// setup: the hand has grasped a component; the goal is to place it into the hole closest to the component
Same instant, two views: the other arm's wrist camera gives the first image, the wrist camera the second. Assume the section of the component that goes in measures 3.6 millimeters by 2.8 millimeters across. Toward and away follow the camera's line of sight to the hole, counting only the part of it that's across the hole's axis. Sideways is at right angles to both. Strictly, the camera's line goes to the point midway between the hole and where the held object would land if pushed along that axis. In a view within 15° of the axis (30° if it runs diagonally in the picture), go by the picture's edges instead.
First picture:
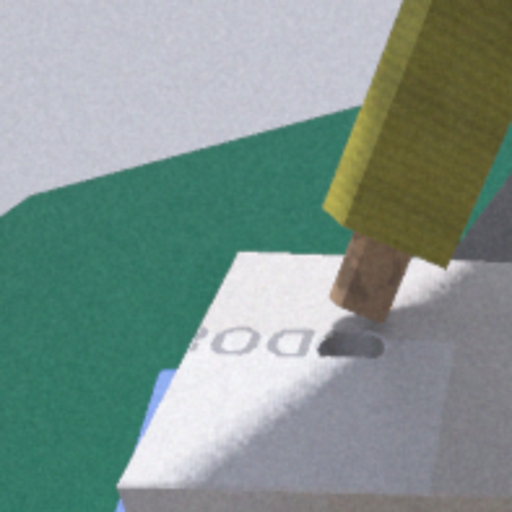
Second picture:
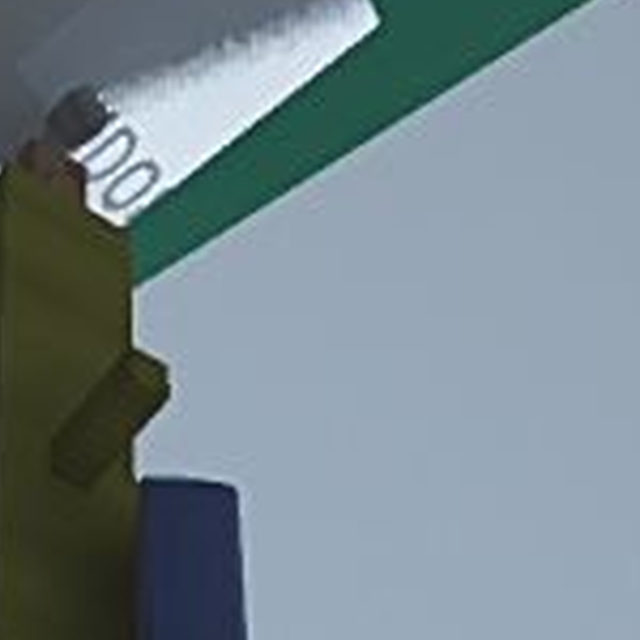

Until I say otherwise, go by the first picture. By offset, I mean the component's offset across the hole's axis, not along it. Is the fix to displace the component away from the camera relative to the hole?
No
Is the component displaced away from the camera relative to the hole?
Yes
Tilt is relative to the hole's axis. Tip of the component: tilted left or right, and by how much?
Left by 28°
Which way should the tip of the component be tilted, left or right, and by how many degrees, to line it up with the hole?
Right, 28 degrees
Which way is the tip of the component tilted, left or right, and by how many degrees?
Left, 28 degrees
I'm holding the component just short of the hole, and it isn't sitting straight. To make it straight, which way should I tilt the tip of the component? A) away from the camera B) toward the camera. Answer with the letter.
A
